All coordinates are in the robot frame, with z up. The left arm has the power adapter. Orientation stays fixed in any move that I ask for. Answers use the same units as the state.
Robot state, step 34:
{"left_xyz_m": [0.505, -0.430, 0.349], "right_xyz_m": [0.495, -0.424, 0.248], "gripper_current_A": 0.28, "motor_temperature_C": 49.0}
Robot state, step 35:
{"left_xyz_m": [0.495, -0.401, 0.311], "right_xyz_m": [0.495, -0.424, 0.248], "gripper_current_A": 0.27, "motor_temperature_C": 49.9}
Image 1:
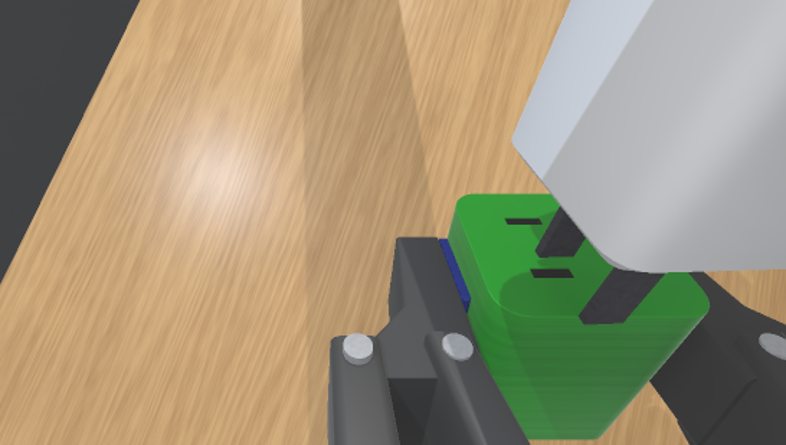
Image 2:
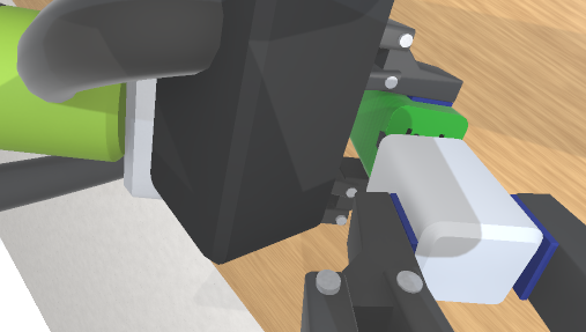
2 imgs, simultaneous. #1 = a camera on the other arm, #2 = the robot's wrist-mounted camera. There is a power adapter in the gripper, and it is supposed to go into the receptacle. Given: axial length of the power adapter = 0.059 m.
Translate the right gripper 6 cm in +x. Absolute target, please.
[0.555, -0.424, 0.248]
